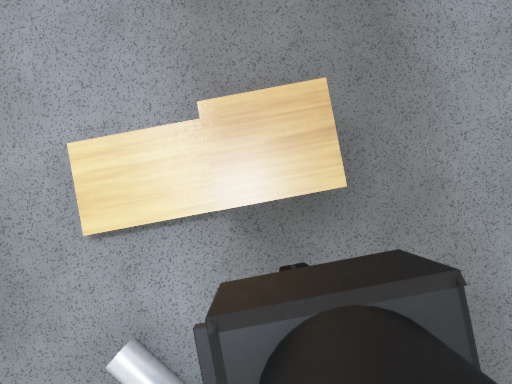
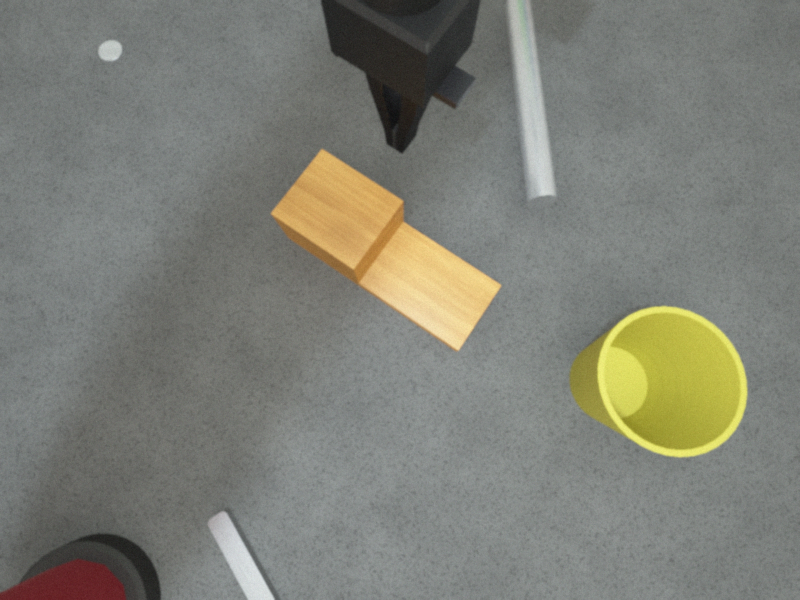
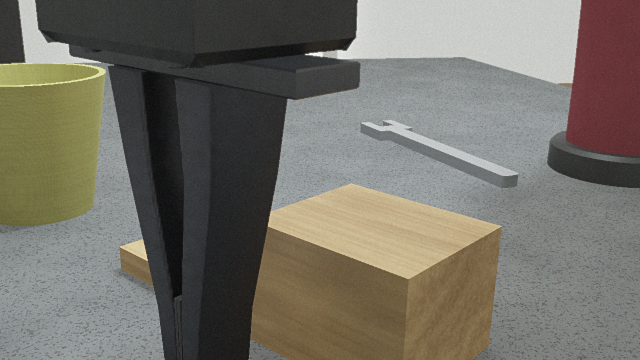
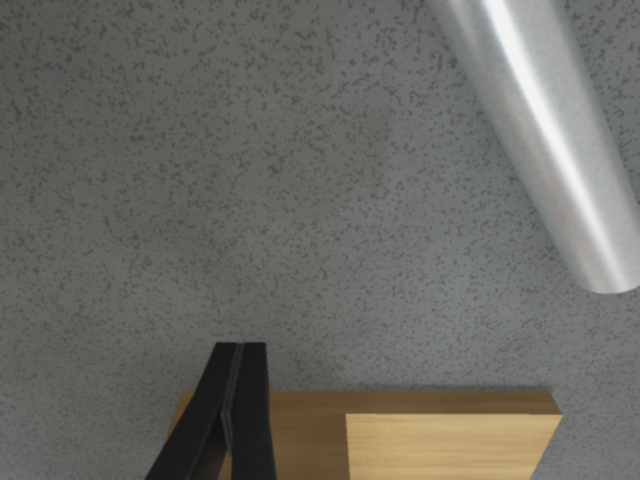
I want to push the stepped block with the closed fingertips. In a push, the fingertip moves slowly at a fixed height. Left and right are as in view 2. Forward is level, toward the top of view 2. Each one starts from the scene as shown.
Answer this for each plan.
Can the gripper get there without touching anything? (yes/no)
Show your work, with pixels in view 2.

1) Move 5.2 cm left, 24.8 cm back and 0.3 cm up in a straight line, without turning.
Path of the gripper's tip: [401, 139] to [320, 488]
Height above the table: 2.8 cm to 3.1 cm
After 4.2 cm, a finger hits the stepped block at [384, 188].
Answer: no

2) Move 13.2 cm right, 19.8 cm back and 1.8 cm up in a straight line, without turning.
Path of the gripper's tip: [401, 139] to [610, 408]
Height above the table: 2.8 cm to 4.6 cm
After 18.9 cm, a finger hits the cup at [605, 341].
Answer: no

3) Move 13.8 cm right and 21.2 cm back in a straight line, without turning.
Path of the gripper's tip: [401, 139] to [609, 428]
Height above the table: 2.8 cm to 2.8 cm
After 18.5 cm, a finger hits the cup at [605, 341].
Answer: no
